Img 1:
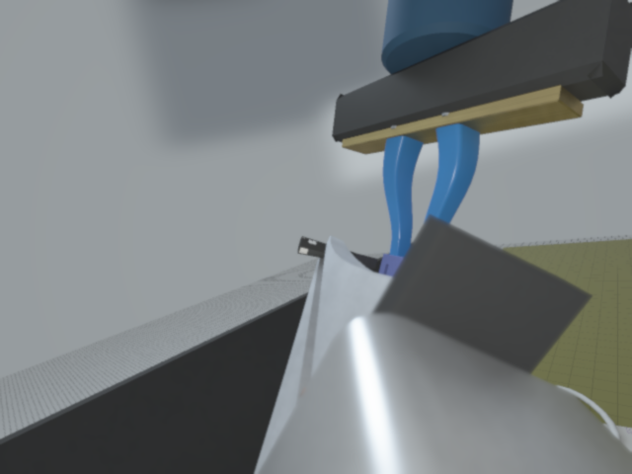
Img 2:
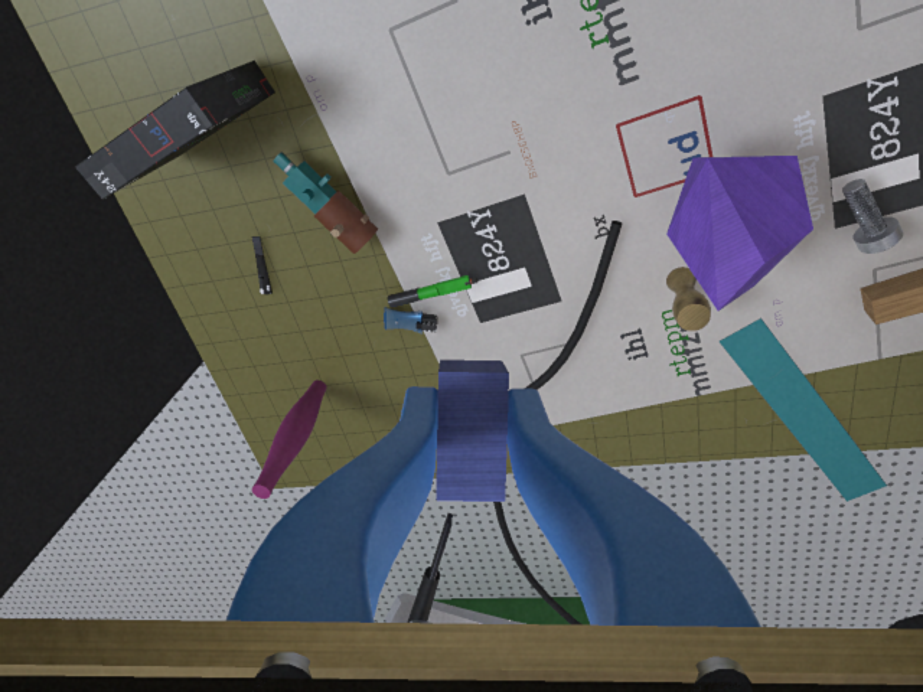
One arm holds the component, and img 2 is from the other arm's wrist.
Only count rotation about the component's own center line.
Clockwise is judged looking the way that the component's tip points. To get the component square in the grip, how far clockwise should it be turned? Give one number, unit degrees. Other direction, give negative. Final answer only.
21

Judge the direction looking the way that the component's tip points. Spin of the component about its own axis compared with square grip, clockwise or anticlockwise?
anticlockwise
